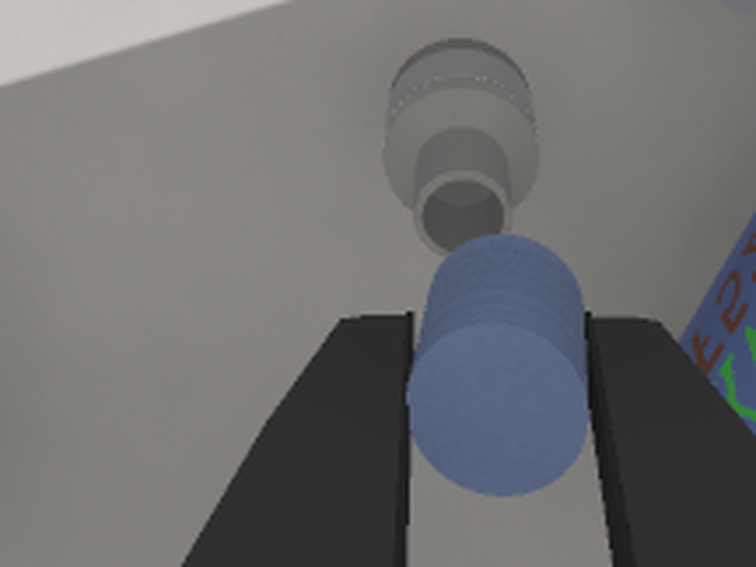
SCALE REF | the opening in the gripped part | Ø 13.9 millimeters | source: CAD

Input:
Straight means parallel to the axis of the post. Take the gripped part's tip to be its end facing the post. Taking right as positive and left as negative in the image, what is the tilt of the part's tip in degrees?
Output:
5°
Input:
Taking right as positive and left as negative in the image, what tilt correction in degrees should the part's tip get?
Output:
-5°
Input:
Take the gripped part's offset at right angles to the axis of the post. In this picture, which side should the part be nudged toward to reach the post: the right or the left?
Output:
It should be nudged toward the left.
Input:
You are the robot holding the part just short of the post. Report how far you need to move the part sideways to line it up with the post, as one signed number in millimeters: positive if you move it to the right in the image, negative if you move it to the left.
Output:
-4 mm
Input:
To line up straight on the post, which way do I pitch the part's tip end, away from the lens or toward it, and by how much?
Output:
Toward the lens, 8°
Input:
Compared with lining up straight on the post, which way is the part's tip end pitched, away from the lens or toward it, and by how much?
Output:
Away from the lens, 8°
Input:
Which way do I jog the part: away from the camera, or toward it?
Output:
toward
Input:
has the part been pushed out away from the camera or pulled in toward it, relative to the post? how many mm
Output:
pushed out away from the camera, 1 mm
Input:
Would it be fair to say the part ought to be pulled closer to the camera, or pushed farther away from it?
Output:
pulled
